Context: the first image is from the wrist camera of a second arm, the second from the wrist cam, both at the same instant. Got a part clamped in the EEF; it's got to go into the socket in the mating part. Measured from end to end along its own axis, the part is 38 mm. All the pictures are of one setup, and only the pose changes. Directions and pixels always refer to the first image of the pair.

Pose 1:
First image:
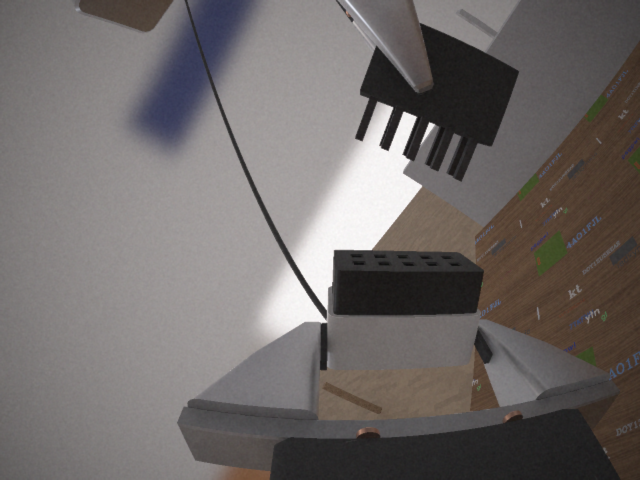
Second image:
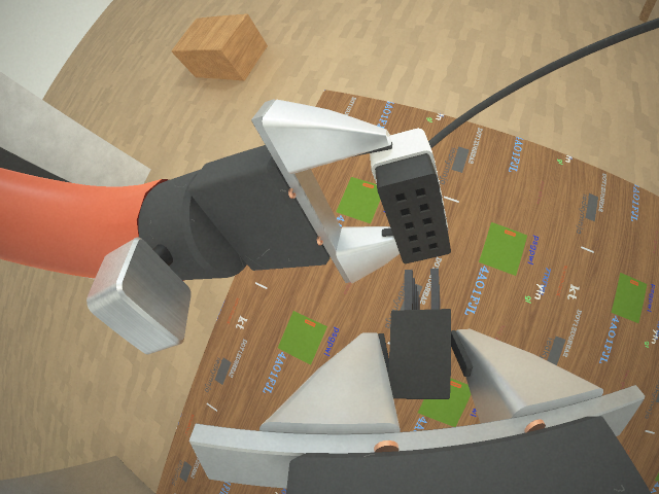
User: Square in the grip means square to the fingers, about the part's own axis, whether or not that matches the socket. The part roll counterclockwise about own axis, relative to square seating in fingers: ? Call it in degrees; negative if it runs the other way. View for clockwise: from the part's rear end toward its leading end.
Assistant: 18
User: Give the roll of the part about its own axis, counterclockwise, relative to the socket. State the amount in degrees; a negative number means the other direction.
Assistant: -4
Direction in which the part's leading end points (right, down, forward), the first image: [-0.32, 0.88, 0.36]

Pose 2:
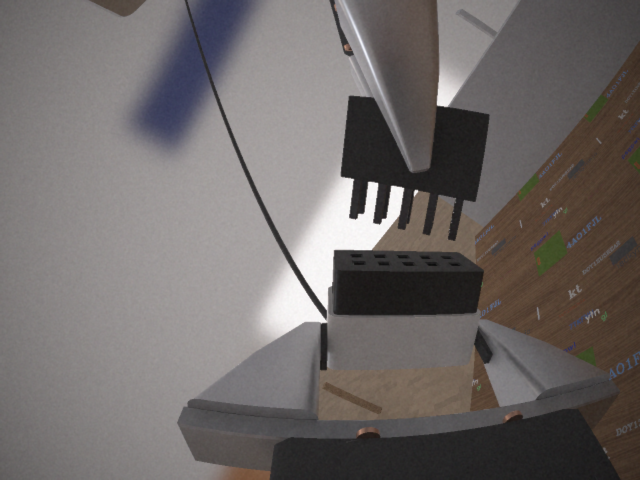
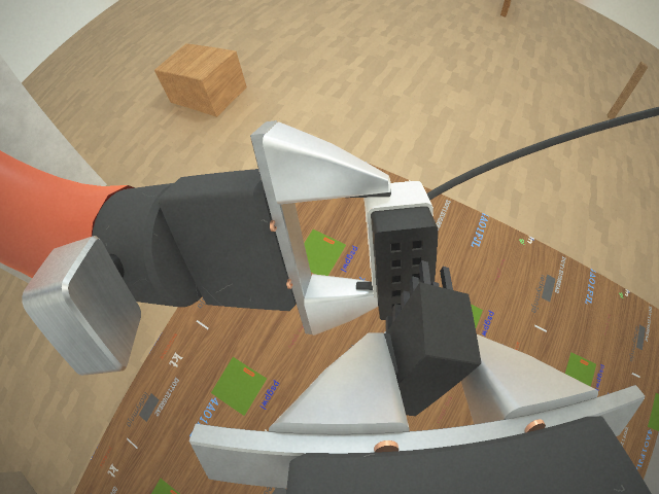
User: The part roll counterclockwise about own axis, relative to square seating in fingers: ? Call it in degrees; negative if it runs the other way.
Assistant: -14
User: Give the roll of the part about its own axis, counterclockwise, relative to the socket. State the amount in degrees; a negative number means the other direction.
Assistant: -22
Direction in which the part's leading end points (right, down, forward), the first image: [-0.10, 0.94, 0.32]

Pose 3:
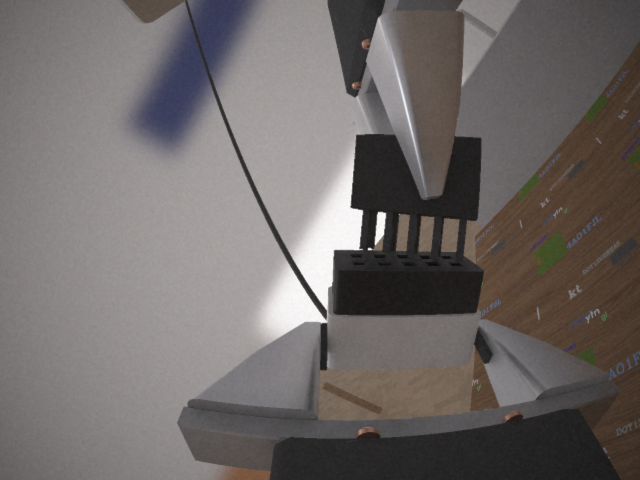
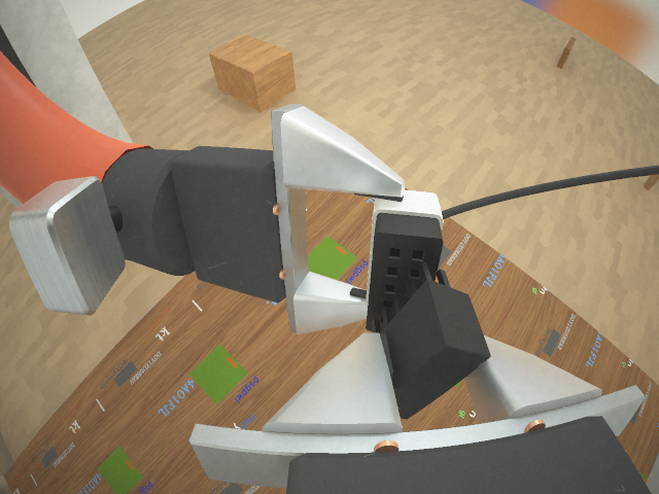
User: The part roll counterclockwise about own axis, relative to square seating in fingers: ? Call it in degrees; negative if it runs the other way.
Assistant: -25
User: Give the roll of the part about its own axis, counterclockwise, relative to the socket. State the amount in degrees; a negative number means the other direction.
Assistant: -25
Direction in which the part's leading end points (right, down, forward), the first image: [-0.09, 0.99, 0.05]

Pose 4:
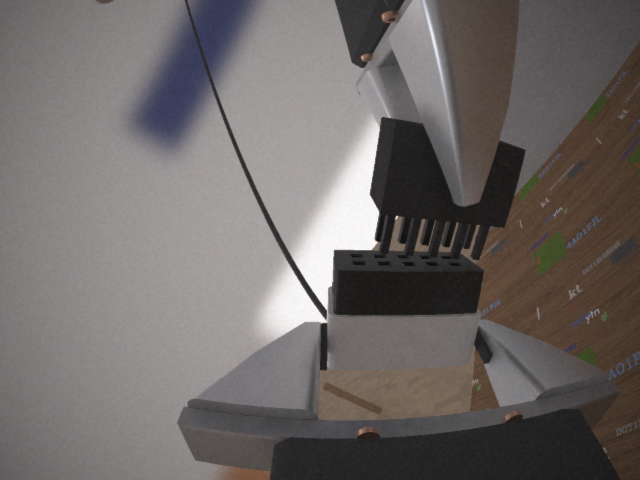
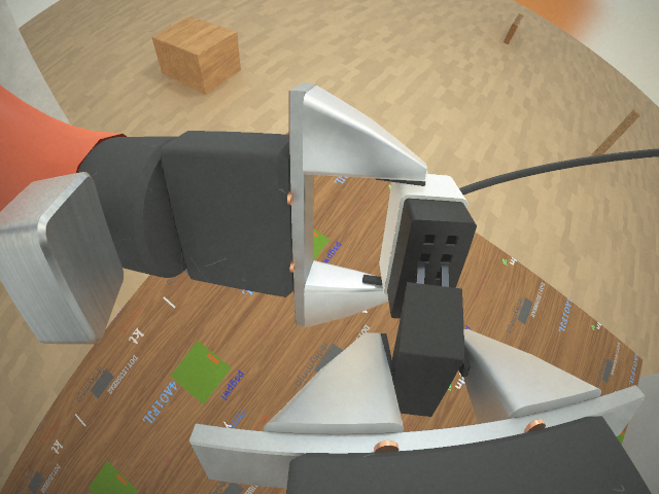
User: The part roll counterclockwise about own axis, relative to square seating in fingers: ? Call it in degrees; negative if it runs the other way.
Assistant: 2
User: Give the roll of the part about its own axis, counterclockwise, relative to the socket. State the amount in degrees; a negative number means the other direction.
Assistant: 4
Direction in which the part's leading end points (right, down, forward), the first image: [-0.11, 0.90, 0.41]

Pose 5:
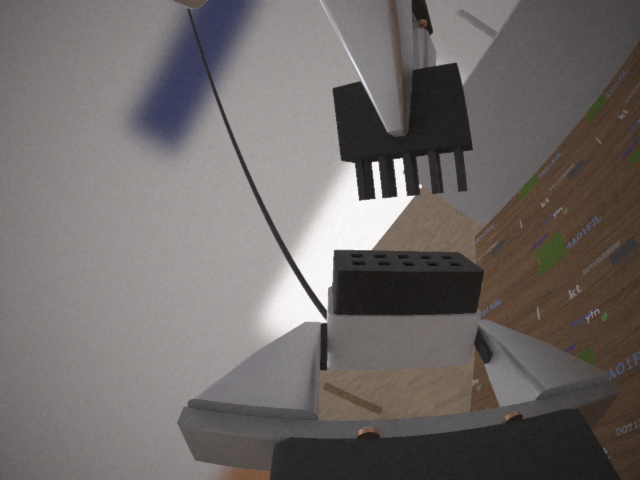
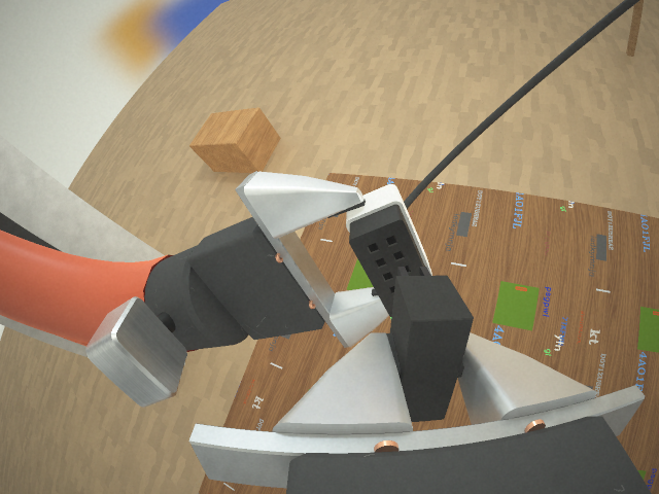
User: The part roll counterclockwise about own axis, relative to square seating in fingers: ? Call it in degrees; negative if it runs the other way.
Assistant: 0
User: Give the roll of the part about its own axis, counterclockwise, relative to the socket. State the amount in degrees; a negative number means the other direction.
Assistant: -27
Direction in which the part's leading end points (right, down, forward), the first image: [0.11, 0.99, 0.09]

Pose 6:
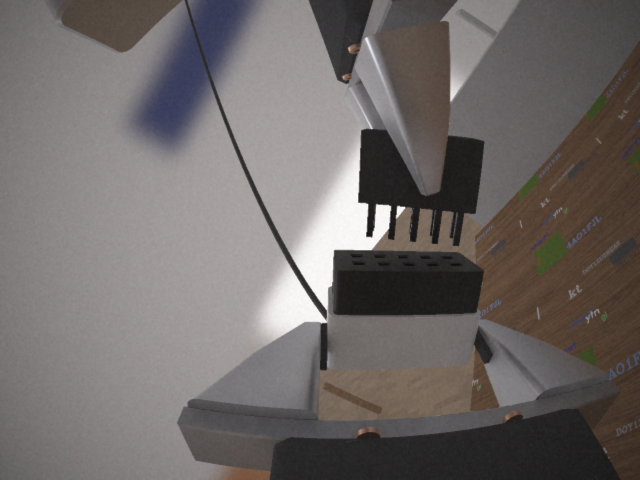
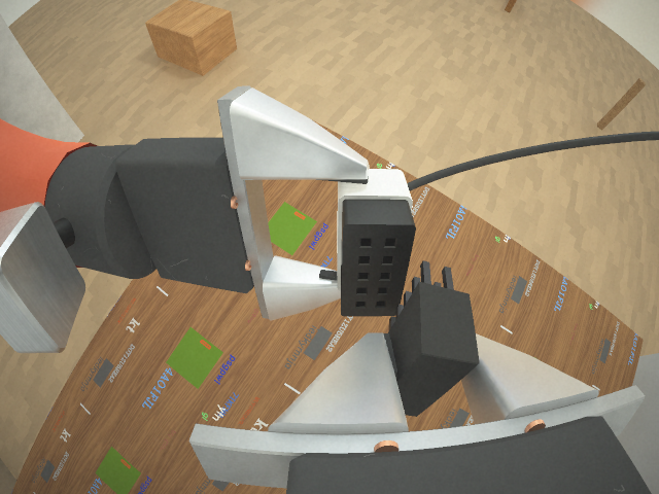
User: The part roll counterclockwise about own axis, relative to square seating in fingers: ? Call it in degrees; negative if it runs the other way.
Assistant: -12
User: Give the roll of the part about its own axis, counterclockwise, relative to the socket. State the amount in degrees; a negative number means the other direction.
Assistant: -12
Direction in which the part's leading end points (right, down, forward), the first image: [-0.02, 0.94, 0.34]
